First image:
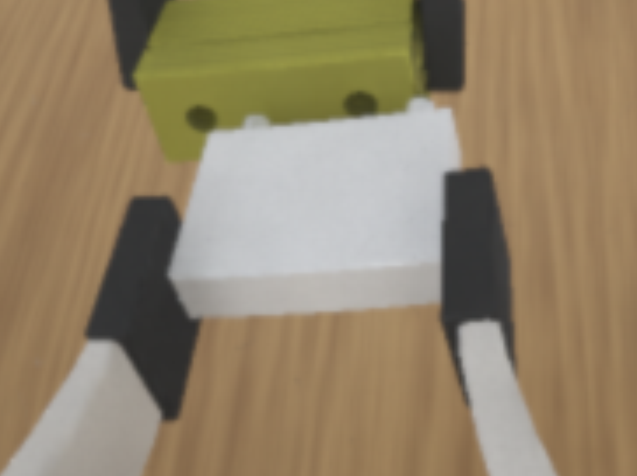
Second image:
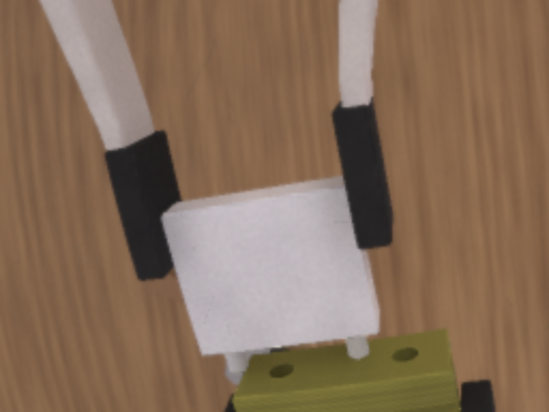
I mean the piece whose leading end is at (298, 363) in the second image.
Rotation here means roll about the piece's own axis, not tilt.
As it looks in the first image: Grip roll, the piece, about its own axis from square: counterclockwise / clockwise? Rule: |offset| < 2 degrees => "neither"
neither
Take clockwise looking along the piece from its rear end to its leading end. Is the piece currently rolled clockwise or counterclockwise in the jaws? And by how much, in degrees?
0 degrees
